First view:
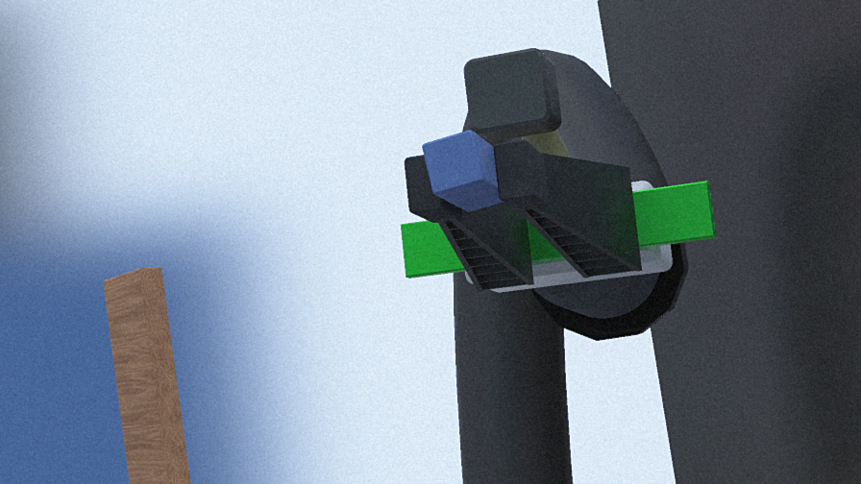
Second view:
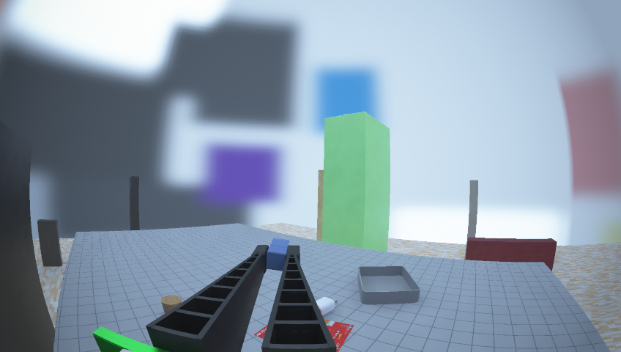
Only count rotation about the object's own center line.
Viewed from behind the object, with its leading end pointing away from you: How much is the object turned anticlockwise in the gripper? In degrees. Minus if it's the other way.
-8
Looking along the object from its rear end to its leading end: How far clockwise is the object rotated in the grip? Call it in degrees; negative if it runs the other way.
8
